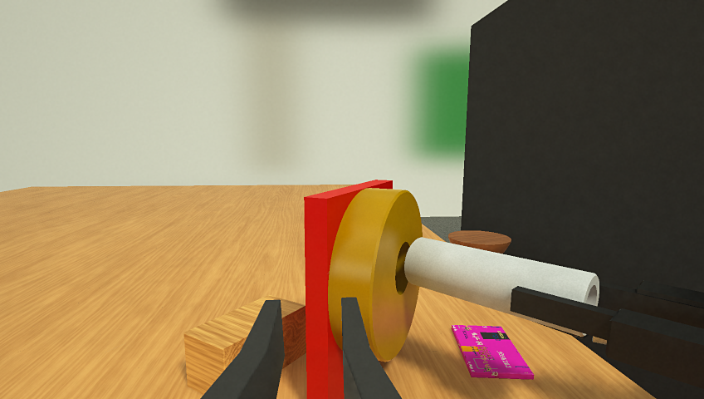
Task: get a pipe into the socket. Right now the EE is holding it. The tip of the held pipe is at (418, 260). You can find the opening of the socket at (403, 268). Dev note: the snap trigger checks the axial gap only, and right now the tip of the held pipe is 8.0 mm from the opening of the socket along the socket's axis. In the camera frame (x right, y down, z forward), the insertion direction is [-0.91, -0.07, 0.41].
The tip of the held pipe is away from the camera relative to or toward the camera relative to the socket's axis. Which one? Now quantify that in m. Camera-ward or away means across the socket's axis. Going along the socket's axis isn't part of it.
Hard to tell from this view: probably between 0.0020 m toward and 0.0080 m away. I'd look again from closer, or from another side.
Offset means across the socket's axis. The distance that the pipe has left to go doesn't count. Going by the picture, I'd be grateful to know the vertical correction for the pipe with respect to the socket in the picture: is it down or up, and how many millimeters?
Down, 5.8 mm
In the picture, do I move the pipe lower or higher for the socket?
Move it lower in the picture.
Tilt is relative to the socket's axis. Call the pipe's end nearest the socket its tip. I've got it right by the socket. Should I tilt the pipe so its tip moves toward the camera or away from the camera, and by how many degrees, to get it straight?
Tip toward the camera, 19°
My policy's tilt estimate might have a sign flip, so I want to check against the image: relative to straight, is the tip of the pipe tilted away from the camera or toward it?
The tip is tilted away from the camera.
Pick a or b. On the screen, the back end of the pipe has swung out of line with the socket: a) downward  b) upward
a
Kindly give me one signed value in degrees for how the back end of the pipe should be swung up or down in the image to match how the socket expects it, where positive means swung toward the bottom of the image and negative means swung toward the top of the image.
-6°
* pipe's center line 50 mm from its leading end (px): (492, 280)
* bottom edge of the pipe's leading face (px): (413, 284)
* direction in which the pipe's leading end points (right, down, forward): [-0.71, -0.13, 0.69]
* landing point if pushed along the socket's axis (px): (406, 259)
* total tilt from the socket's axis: 20 degrees
